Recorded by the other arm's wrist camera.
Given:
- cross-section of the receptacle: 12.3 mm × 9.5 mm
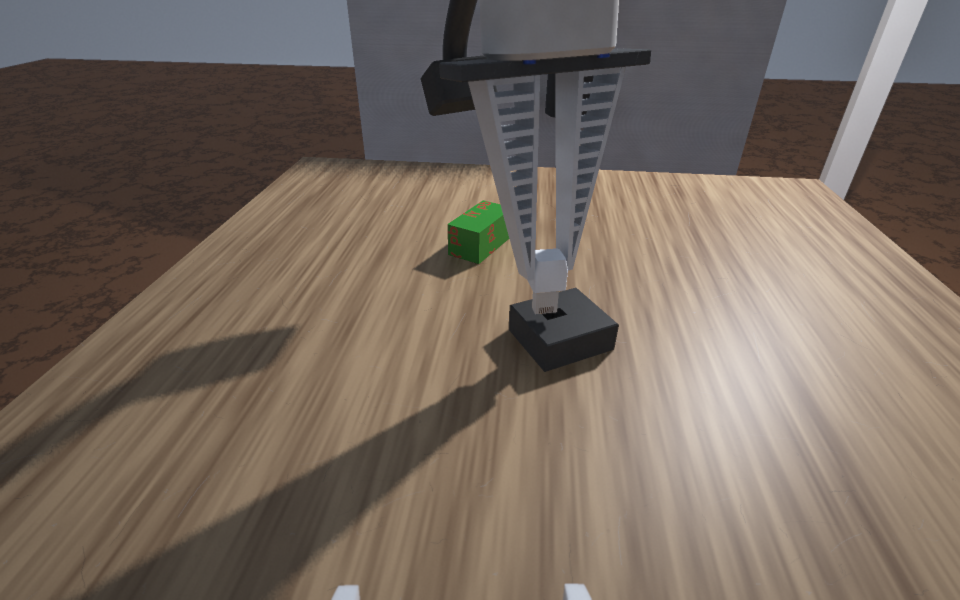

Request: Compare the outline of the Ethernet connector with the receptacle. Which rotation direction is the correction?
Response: Counterclockwise
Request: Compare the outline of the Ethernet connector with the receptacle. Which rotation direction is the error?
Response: Clockwise
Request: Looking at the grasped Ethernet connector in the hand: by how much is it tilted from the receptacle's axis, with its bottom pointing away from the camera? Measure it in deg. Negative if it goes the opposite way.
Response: -2
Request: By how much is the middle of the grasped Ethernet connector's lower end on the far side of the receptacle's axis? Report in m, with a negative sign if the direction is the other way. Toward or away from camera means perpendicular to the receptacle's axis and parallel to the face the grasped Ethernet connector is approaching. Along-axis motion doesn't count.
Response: -0.0064
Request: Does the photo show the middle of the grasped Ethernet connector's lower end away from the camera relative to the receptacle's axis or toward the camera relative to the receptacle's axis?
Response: Toward
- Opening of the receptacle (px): x=554, y=313
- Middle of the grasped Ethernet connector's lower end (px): x=544, y=310
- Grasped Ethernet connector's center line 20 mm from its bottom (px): x=546, y=276
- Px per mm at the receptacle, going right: 1.9
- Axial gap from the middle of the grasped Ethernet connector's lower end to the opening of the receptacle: 0.0062 m
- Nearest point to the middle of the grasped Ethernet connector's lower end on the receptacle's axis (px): x=555, y=304
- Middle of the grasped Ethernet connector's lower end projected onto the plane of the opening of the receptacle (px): x=543, y=319
